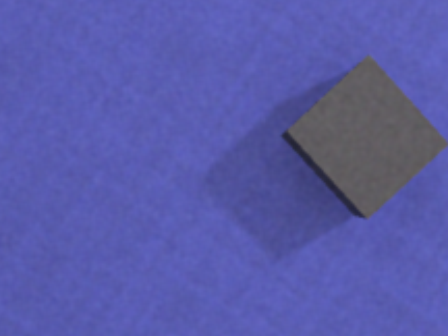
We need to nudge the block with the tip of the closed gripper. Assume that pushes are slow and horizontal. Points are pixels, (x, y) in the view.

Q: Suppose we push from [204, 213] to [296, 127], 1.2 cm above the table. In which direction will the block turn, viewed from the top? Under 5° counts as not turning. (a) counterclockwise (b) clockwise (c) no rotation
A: b
